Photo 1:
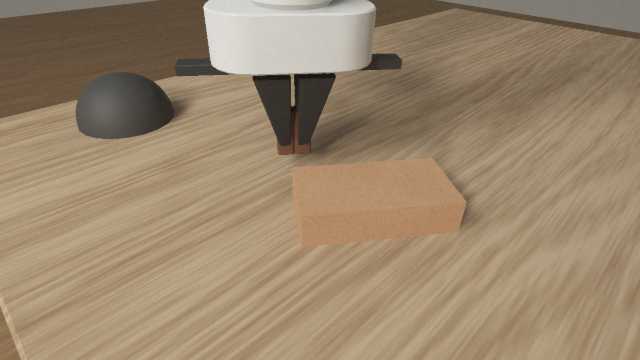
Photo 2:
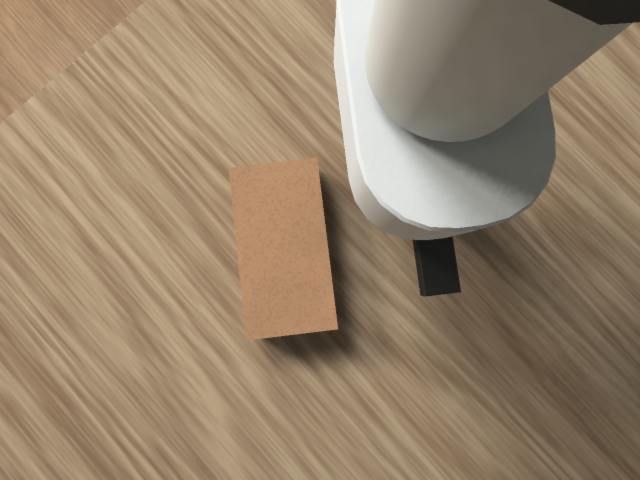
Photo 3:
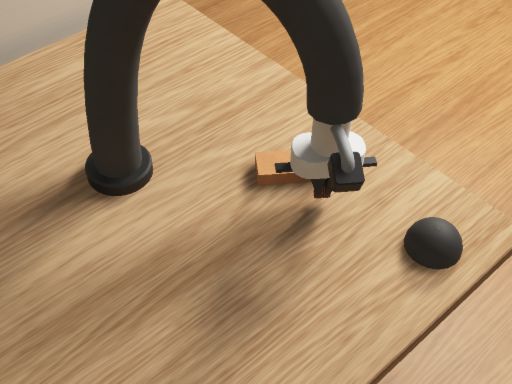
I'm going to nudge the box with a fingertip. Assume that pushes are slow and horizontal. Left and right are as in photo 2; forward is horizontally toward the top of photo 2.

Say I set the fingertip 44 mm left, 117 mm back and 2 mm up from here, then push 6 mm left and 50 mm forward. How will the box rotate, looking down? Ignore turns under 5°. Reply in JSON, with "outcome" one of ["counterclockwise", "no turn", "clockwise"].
{"outcome": "no turn"}
